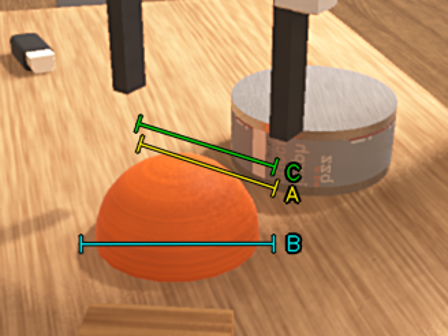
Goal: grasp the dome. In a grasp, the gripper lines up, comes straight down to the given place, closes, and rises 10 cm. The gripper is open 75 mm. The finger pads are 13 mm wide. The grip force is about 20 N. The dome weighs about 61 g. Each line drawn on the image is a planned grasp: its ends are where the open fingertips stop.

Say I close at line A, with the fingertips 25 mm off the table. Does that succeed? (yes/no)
no
